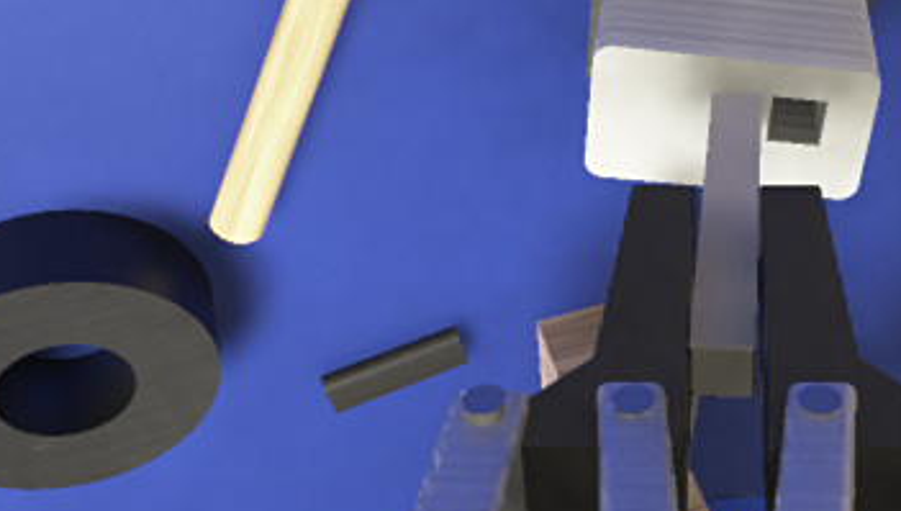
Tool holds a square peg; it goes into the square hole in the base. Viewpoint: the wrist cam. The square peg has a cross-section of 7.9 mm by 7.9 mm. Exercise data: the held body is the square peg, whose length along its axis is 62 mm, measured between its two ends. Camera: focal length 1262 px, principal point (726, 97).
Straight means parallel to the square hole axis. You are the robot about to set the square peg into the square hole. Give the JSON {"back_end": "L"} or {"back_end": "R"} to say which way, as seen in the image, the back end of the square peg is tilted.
{"back_end": "L"}
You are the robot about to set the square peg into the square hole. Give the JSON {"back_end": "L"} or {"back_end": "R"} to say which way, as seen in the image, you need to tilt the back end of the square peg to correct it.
{"back_end": "R"}
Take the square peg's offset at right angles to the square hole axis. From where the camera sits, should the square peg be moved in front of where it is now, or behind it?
behind
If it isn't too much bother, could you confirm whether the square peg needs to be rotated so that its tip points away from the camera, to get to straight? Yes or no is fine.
No
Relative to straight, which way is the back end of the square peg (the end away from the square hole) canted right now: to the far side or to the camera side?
Camera side
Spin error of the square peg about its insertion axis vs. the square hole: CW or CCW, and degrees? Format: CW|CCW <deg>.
CCW 7
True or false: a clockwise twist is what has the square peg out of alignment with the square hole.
False
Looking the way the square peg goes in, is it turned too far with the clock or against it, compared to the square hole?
Against it
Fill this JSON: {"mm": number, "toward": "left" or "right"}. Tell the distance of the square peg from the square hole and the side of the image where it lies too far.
{"mm": 10, "toward": "left"}
